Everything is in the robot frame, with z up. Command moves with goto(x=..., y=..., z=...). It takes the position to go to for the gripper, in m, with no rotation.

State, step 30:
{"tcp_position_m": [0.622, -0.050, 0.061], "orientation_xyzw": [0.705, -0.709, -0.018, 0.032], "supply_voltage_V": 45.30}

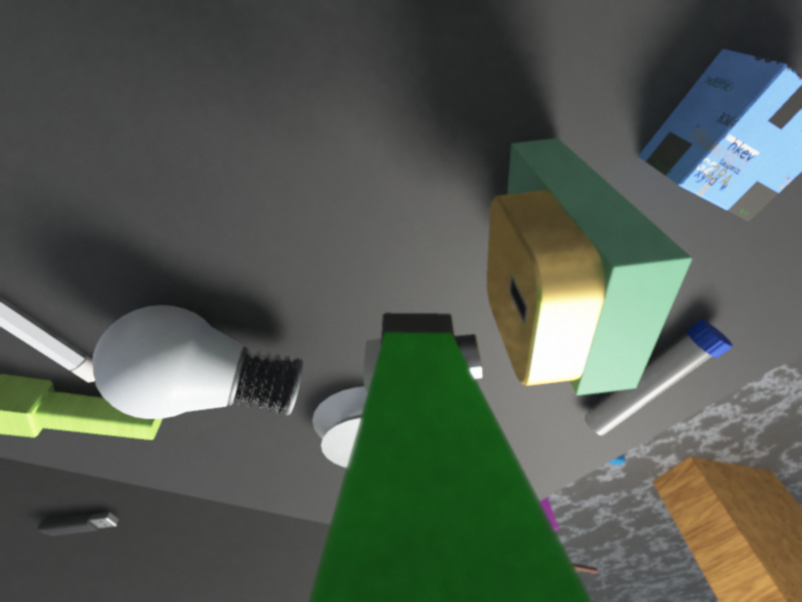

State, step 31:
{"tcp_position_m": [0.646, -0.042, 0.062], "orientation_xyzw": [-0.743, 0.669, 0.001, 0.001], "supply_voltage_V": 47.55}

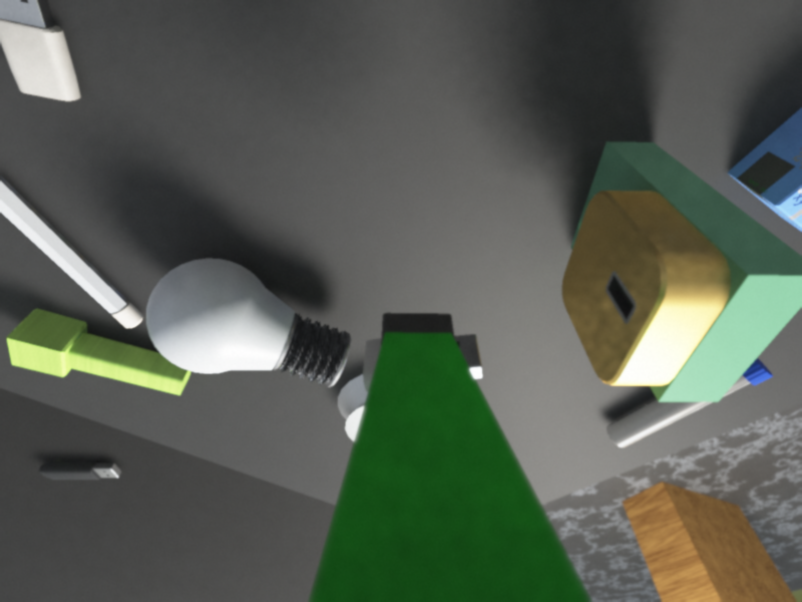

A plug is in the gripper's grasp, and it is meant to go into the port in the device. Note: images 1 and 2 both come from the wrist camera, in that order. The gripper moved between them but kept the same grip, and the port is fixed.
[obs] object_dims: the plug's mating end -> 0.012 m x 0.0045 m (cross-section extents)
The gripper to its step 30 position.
goto(x=0.622, y=-0.050, z=0.061)
